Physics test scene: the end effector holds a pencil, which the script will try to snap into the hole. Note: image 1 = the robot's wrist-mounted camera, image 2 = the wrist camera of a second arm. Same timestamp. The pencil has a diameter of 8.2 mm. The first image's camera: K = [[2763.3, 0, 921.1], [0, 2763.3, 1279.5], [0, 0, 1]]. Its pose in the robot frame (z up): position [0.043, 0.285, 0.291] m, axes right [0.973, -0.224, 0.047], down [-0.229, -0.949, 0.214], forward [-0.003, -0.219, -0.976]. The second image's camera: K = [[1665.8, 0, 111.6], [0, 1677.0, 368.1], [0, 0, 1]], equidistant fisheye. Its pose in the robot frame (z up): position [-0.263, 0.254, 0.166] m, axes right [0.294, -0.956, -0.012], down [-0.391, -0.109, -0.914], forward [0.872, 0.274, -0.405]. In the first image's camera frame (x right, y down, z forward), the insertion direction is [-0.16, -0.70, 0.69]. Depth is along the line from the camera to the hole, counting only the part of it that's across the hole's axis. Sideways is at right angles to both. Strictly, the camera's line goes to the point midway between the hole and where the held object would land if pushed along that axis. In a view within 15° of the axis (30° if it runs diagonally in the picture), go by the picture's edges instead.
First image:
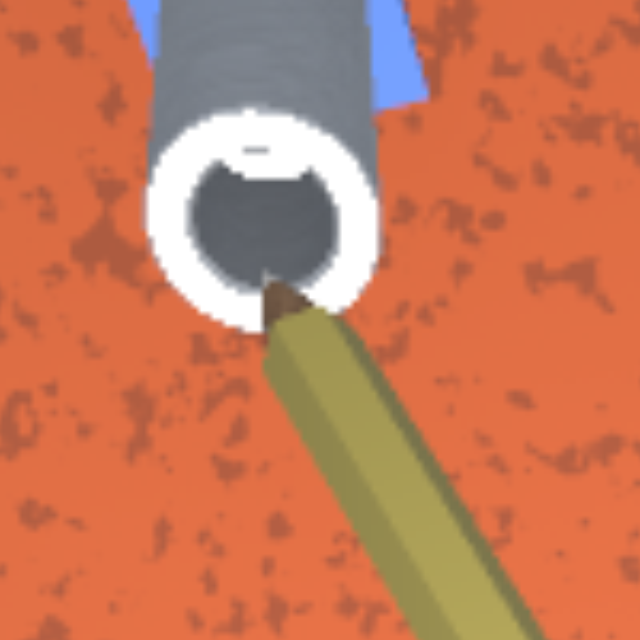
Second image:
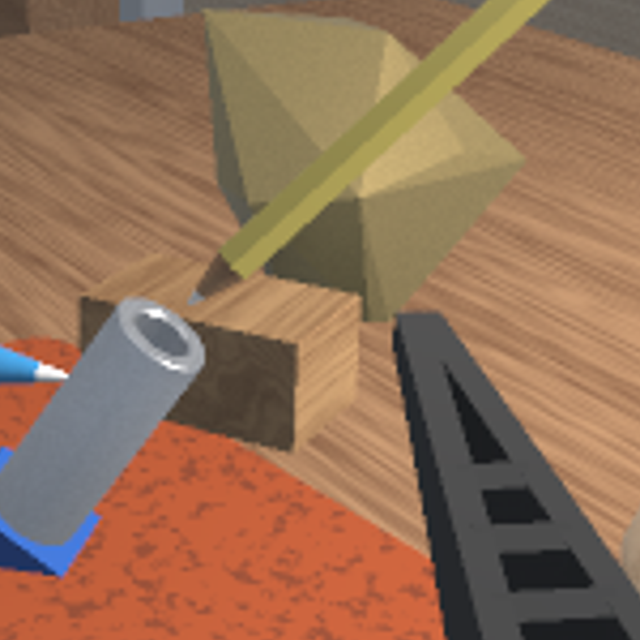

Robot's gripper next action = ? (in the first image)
Swing the pencil's tail end 18.4° left and 5.4° to the near side, pivoting on its leading end. Then guide it straight in.

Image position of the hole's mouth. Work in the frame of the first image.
(264, 225)

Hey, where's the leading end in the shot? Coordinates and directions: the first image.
(265, 277)

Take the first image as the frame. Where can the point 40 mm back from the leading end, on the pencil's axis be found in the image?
(441, 571)

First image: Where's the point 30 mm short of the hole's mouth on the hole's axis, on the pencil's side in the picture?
(263, 399)

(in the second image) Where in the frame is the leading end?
(189, 304)

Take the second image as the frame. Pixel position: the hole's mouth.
(162, 332)

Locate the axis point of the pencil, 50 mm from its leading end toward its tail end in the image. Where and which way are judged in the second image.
(393, 115)

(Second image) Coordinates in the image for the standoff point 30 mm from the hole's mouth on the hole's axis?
(253, 210)

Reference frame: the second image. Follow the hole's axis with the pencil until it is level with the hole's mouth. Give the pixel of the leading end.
(166, 335)

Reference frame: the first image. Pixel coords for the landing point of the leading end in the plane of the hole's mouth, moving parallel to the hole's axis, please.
(266, 234)
